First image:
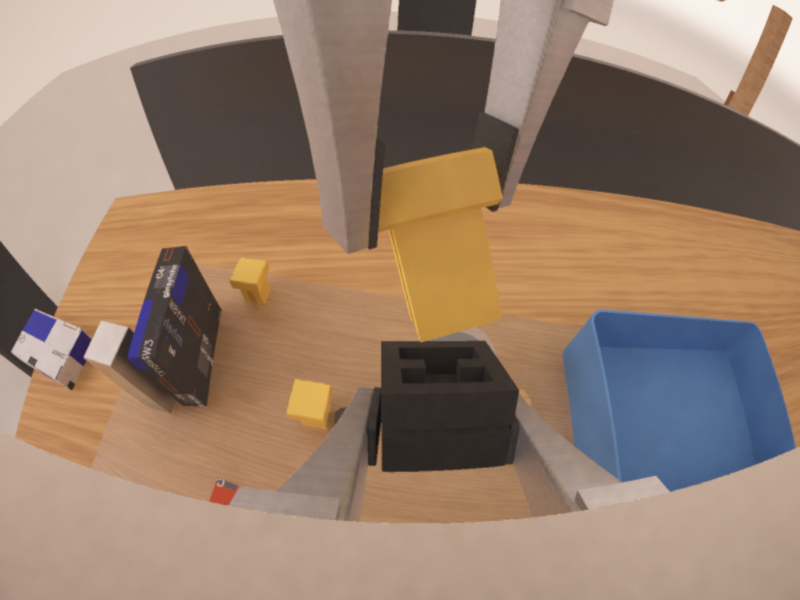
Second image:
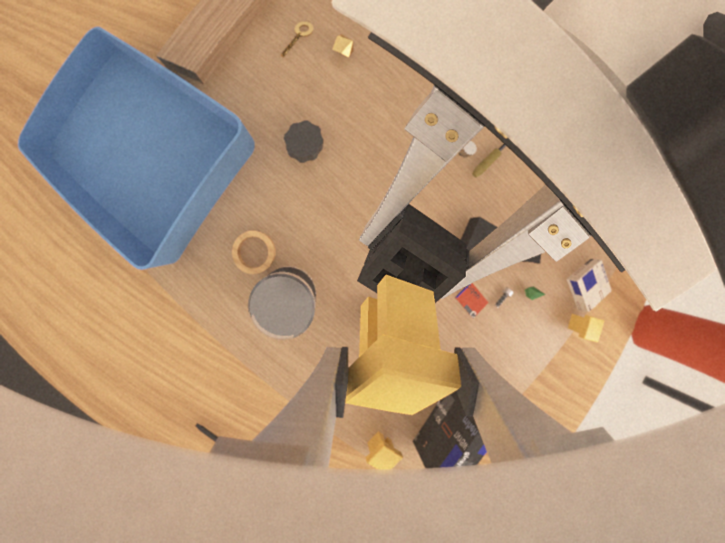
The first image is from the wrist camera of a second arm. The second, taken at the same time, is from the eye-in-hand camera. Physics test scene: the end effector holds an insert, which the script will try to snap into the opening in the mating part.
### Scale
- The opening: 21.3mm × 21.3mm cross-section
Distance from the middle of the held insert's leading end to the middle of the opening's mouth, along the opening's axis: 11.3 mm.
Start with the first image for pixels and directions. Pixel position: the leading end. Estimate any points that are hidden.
(452,318)

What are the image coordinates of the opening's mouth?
(442,363)

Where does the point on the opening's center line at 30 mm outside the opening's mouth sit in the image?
(448,244)

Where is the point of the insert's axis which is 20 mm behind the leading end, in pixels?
(435,240)

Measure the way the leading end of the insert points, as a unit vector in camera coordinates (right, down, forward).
[0.24, 0.94, 0.26]

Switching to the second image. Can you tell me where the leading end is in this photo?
(396,298)

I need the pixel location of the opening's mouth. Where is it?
(409,279)

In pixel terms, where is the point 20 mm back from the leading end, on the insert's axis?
(398,346)

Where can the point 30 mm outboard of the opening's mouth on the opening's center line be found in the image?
(395,337)

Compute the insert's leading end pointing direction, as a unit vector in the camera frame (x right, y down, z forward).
[0.03, -0.73, 0.68]

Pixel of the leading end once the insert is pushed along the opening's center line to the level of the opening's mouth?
(401,279)

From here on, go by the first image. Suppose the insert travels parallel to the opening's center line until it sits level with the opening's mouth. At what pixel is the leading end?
(449,359)

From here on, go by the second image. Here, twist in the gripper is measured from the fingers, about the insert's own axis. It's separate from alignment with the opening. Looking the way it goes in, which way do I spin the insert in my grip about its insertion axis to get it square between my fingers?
Counterclockwise

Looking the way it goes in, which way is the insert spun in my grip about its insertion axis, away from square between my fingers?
Clockwise

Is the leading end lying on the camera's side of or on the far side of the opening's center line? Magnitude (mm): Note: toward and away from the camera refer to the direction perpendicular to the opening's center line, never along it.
1.0 mm to the far side

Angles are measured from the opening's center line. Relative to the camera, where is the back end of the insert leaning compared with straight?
Away from the camera

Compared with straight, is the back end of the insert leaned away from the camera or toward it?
Away from the camera

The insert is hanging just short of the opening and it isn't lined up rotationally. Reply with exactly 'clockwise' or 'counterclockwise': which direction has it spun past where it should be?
counterclockwise

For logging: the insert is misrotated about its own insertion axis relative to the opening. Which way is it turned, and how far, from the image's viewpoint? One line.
counterclockwise 3 degrees

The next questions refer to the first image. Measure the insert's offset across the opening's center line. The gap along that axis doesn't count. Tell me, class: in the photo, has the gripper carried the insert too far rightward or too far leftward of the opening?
It has carried it too far rightward.

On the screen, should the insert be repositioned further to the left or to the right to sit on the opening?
It should be repositioned further to the left.
